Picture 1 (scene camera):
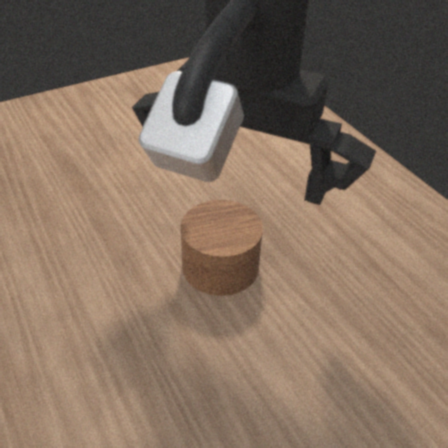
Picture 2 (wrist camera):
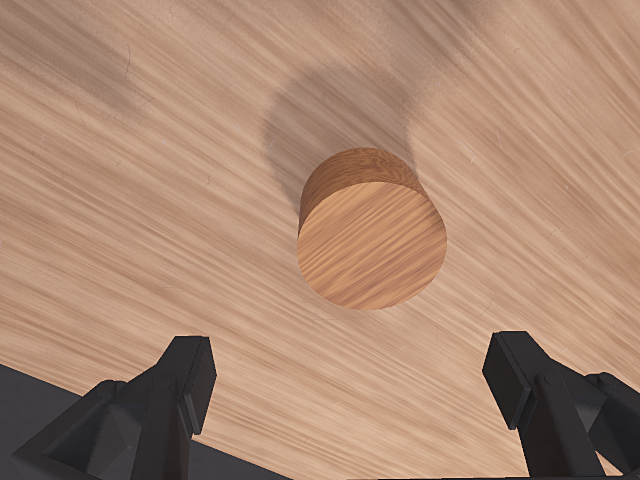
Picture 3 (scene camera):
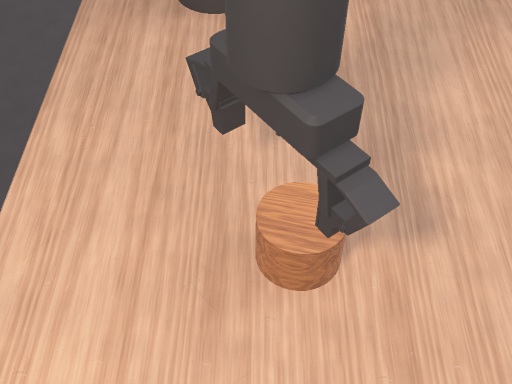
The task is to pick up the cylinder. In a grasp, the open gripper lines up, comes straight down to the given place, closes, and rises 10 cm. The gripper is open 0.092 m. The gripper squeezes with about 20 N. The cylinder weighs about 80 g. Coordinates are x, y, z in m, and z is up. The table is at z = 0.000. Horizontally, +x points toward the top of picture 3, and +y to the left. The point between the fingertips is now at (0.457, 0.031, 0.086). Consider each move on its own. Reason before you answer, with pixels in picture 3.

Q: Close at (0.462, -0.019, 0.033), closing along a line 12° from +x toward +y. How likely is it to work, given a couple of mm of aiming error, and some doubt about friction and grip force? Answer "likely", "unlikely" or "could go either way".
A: Open fingertips: (327, 171) and (368, 274)
Their height above the table: 0.033 m
Way in: clear.
The fingers overlap it by 0.011 m from their tips.
They meet a corner or a slope.
That's too steep for friction to hold.
Answer: unlikely

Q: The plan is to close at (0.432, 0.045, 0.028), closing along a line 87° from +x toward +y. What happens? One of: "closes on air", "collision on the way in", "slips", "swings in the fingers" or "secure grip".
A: Open fingertips: (185, 255) and (323, 263)
Their height above the table: 0.028 m
Way in: a finger hits the cylinder at (328, 248).
Answer: collision on the way in

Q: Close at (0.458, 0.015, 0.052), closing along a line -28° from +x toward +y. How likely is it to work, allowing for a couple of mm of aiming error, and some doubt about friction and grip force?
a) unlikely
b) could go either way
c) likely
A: Open fingertips: (268, 256) and (327, 162)
Their height above the table: 0.052 m
Way in: clear.
Between the pads: nothing. They close 0.008 m short of it.
Answer: a

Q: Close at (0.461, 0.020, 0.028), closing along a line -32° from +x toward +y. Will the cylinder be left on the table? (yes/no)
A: Open fingertips: (255, 272) and (320, 183)
Their height above the table: 0.028 m
Way in: clear.
The fingers overlap it by 0.016 m from their tips.
Width at the pads: 0.061 m
Once gripped, the pads press on it head-on.
Weight: about 80 g
Center of mass: (300, 235), 0.008 m horizontally from the middle of where it's gripped
The pads can hold that.
Answer: no

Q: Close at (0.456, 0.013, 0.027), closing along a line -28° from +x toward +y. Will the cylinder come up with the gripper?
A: Open fingertips: (270, 281) and (327, 187)
Their height above the table: 0.027 m
Way in: clear.
The fingers overlap it by 0.017 m from their tips.
Width at the pads: 0.061 m
Once gripped, the pads press on it head-on.
Weight: about 80 g
Center of mass: (300, 235), 0.000 m horizontally from the middle of where it's gripped
The pads can hold that.
Answer: Yes

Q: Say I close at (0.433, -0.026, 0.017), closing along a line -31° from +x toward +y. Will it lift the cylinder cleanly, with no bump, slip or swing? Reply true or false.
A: Open fingertips: (328, 320) and (385, 222)
Their height above the table: 0.017 m
Way in: clear.
Between the pads: nothing. They close 0.005 m to the side of it.
Answer: false
